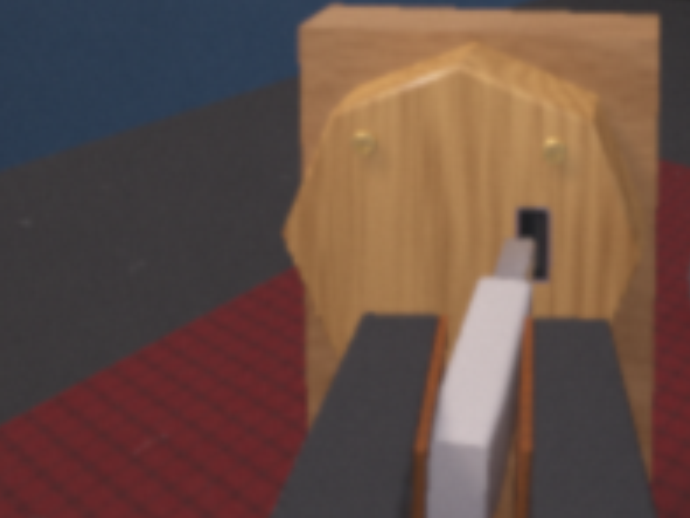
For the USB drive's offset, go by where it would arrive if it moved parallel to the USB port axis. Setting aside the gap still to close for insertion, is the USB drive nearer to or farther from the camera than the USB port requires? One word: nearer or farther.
nearer

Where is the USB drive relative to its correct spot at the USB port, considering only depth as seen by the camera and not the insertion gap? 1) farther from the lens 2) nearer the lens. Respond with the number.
2
